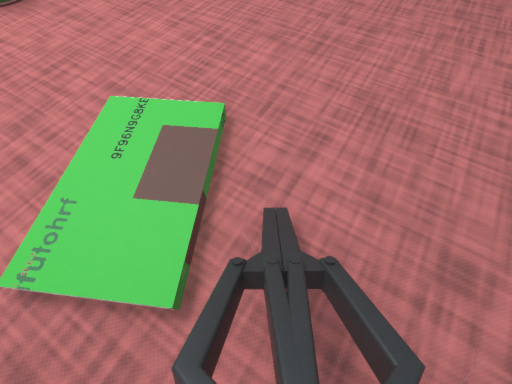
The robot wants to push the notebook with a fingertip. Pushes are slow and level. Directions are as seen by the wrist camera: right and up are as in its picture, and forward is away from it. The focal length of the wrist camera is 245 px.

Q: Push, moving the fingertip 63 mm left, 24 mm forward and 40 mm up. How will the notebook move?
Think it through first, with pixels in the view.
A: The push goes from [275, 214] to [188, 158].
In the view, it goes mostly left.
The center of mass is at [137, 180].
The push's line passes above the center of mass.
Pushing left, above the center of mass, turns it counterclockwise.
Answer: It slides, and turns counterclockwise by about 10° (seen from above).
